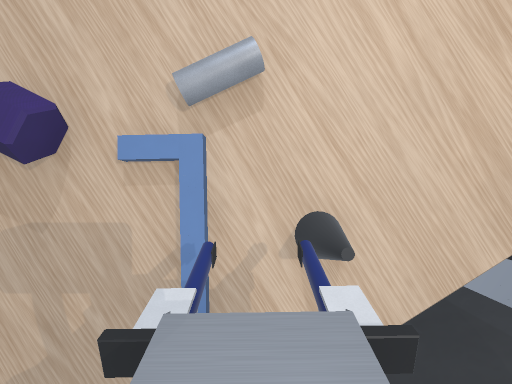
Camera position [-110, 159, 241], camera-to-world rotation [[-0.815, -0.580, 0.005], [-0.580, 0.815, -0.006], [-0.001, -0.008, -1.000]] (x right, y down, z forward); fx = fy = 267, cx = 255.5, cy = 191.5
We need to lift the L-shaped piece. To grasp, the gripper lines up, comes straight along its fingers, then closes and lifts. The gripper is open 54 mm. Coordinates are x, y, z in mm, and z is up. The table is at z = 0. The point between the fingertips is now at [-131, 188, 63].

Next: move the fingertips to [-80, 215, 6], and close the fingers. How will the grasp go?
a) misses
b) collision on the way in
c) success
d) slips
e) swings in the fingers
c

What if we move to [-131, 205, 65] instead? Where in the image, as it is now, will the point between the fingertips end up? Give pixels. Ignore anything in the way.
[242, 270]

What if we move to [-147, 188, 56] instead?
[275, 259]

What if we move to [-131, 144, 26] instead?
[288, 194]

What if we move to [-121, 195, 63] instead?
[238, 248]

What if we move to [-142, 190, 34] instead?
[267, 251]

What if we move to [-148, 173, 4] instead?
[282, 231]
